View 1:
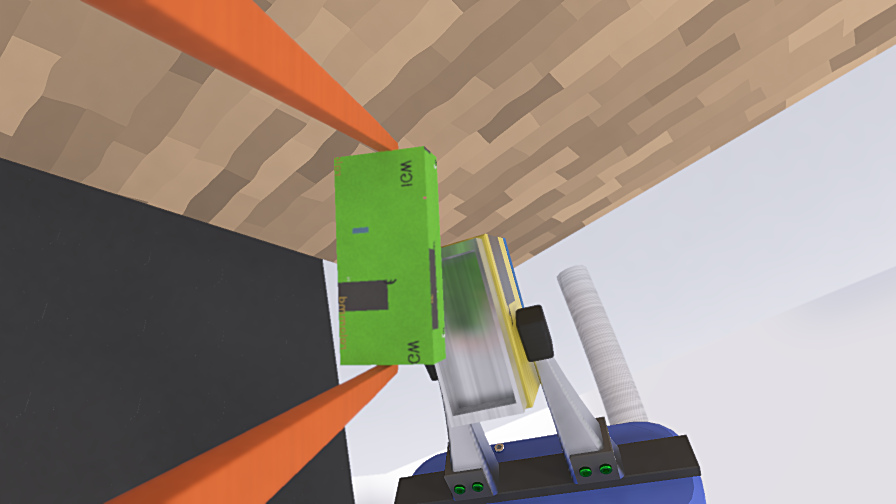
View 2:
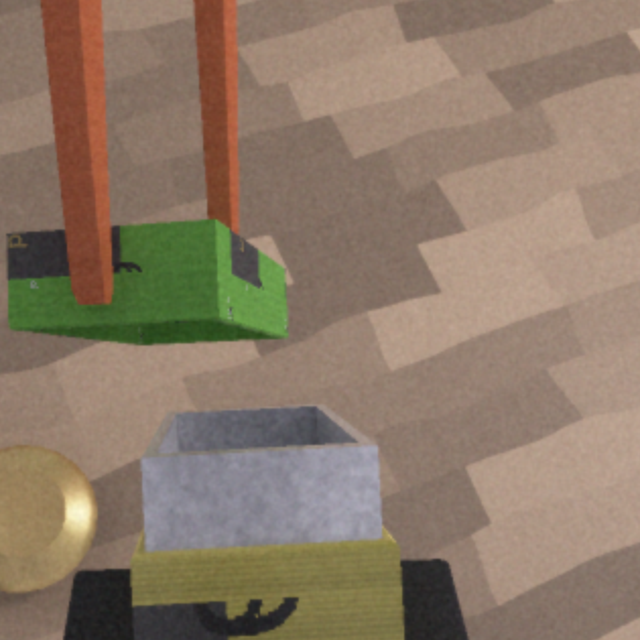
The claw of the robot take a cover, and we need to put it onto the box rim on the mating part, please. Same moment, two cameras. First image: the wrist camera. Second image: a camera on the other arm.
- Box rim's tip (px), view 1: (463, 333)
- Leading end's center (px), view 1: (397, 259)
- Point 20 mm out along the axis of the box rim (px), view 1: (447, 343)
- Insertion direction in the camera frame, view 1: [0.26, 0.00, 0.97]
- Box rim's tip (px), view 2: (251, 425)
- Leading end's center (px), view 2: (171, 335)
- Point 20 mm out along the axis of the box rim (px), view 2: (243, 270)
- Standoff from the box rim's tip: 11.9 mm
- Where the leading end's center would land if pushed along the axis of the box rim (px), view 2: (175, 411)
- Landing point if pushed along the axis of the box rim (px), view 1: (410, 259)
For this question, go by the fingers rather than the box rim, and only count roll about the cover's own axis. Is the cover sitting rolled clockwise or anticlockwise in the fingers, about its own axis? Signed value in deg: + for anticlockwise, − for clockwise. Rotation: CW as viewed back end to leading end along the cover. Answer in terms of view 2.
3.8
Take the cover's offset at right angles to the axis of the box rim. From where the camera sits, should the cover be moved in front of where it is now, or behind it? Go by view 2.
in front
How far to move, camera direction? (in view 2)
27.9 mm toward the camera.
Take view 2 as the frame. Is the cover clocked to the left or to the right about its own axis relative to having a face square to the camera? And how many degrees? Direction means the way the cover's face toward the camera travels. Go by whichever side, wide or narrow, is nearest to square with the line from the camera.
Left, 14.4 degrees
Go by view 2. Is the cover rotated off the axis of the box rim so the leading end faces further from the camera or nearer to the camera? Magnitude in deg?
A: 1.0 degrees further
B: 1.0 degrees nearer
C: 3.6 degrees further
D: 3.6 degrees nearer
D
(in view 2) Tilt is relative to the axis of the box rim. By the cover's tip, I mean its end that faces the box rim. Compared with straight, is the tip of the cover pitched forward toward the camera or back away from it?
The tip is pitched forward toward the camera.
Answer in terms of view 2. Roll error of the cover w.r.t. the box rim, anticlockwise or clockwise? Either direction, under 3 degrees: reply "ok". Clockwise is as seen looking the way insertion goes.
Clockwise
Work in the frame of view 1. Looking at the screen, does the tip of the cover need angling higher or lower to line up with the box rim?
Higher
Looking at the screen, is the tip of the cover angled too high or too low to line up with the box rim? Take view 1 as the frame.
Too low
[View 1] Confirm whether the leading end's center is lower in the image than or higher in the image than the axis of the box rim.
Higher
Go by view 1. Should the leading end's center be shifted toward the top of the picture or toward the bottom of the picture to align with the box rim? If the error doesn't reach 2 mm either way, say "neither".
Down
